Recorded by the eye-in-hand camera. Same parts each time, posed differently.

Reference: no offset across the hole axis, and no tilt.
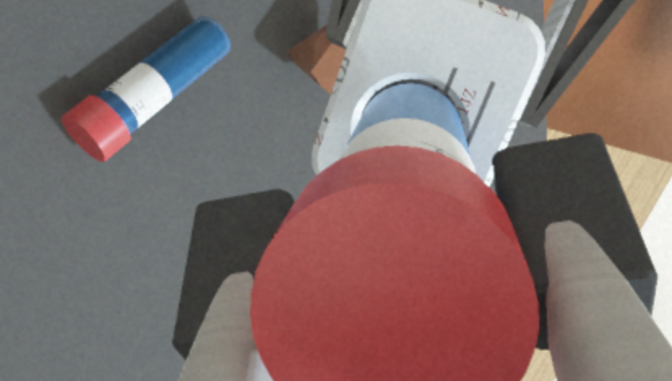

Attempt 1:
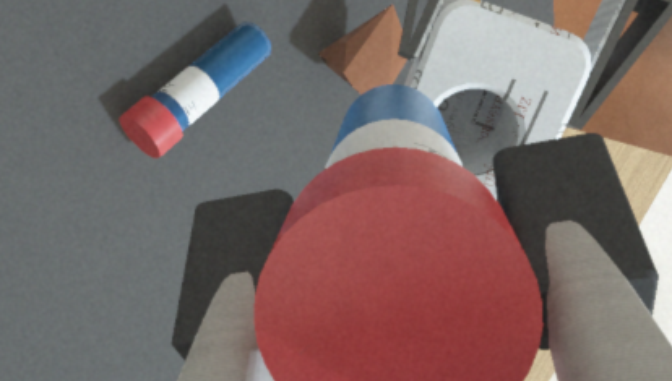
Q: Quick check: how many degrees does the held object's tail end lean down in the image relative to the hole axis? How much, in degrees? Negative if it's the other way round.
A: -0.5
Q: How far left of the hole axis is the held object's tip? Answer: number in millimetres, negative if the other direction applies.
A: 14.9
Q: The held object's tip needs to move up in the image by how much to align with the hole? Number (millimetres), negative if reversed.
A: -4.1
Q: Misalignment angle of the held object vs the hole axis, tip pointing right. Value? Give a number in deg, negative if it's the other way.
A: -2.6
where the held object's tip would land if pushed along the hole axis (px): (397, 112)

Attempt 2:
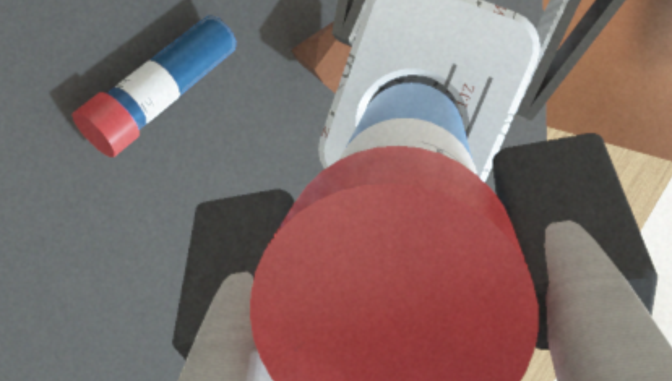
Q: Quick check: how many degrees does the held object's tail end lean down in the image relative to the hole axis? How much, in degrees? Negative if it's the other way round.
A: 0.1
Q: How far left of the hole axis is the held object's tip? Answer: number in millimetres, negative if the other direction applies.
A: 0.0
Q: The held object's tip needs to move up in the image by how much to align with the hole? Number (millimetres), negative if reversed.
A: -0.2
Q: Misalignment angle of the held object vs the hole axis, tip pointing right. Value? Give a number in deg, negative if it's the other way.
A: 0.1
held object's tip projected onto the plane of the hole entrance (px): (411, 124)

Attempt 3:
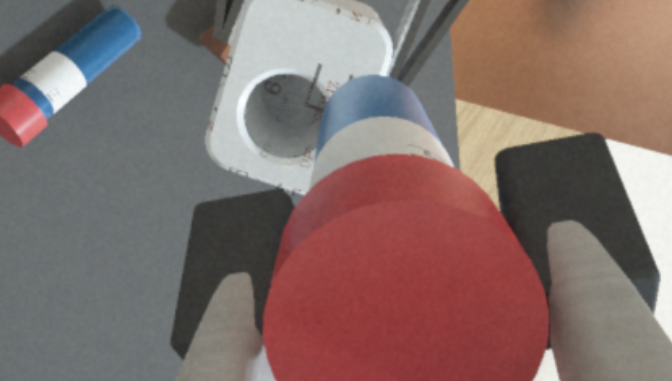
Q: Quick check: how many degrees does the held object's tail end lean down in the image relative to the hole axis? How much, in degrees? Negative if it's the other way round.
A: 0.0
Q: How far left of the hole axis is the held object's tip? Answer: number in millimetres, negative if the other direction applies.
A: -16.6
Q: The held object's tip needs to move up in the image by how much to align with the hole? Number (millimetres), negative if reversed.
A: -4.2
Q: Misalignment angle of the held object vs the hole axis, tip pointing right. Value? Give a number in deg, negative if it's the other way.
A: 0.0
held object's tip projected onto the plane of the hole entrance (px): (368, 97)
